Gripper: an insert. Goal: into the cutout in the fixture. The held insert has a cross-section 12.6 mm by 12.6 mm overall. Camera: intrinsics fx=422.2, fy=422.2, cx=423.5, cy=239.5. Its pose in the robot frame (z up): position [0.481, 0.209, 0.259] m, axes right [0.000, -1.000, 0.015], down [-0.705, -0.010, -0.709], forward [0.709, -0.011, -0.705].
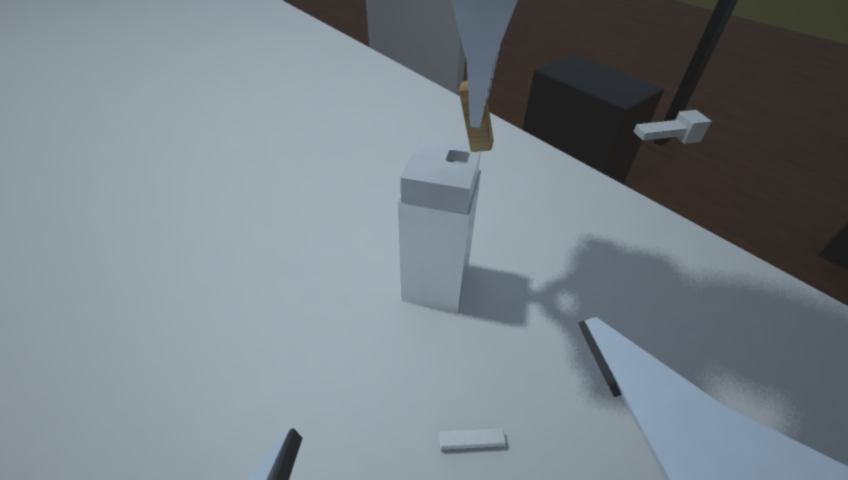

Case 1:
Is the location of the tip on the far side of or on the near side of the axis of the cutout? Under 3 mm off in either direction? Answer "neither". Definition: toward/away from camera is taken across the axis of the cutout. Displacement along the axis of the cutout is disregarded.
Near side
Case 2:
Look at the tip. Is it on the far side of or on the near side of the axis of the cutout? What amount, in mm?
4.1 mm to the near side
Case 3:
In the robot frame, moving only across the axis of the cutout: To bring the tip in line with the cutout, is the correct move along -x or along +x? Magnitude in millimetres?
5.9 mm +x
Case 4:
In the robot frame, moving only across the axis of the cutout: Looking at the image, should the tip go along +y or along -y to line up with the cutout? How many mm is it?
13.1 mm +y
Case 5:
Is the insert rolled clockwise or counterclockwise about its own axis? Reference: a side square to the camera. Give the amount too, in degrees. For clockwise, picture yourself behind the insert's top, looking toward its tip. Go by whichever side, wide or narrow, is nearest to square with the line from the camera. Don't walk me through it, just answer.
13° clockwise
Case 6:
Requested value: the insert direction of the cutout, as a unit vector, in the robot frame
[0.00, 0.00, -1.00]
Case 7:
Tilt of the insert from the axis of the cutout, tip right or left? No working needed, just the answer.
Right
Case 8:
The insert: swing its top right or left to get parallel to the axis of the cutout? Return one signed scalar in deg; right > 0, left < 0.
15
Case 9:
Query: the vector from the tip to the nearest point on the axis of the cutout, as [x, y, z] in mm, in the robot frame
[5.9, 13.1, 0.0]
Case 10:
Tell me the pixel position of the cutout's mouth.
(457, 156)
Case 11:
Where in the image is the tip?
(482, 145)
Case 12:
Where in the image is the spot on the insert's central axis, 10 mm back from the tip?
(479, 130)
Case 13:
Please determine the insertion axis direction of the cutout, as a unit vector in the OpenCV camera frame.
[-0.01, 0.71, 0.71]
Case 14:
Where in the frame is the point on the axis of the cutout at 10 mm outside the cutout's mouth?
(459, 142)
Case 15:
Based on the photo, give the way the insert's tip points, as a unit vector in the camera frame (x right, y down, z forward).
[0.24, 0.73, 0.64]
